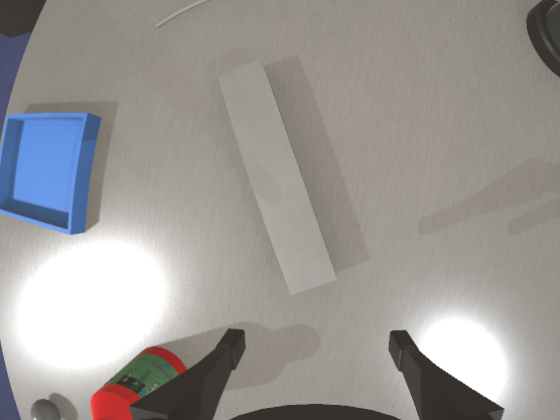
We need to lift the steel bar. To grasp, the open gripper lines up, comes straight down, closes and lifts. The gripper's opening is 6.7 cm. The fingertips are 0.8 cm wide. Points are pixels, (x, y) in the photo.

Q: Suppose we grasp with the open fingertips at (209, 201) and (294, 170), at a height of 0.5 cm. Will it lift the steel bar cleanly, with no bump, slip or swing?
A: No.
